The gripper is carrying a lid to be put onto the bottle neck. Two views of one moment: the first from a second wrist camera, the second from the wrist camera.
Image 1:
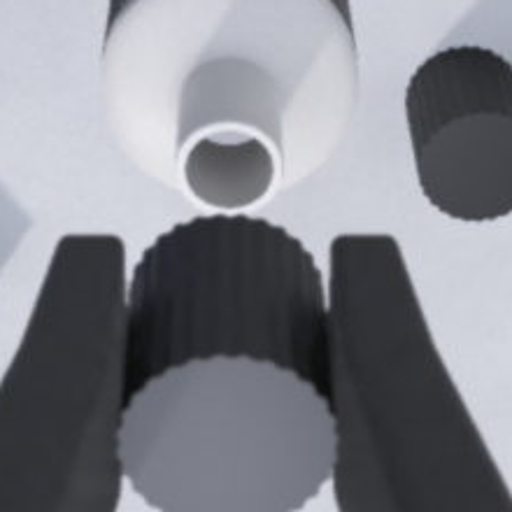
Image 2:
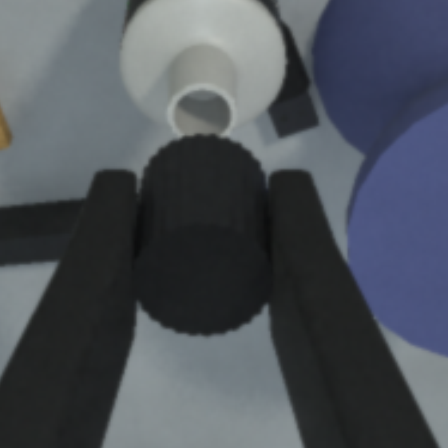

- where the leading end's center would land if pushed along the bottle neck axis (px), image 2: [203, 112]
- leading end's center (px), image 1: [226, 296]
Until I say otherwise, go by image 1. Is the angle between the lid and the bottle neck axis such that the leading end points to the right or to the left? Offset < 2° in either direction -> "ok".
ok
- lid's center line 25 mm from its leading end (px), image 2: [202, 281]
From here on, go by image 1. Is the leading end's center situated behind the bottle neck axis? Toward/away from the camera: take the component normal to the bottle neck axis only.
yes
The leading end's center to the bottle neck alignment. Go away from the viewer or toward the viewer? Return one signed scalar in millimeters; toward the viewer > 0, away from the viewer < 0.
+0.7
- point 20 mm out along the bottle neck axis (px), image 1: [229, 260]
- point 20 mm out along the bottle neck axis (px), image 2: [202, 172]
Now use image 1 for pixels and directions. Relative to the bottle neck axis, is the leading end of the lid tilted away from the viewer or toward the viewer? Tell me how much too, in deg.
0°
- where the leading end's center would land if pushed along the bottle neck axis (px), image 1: [227, 175]
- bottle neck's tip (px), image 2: [202, 115]
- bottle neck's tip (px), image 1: [229, 170]
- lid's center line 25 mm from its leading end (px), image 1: [227, 445]
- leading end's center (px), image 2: [203, 188]
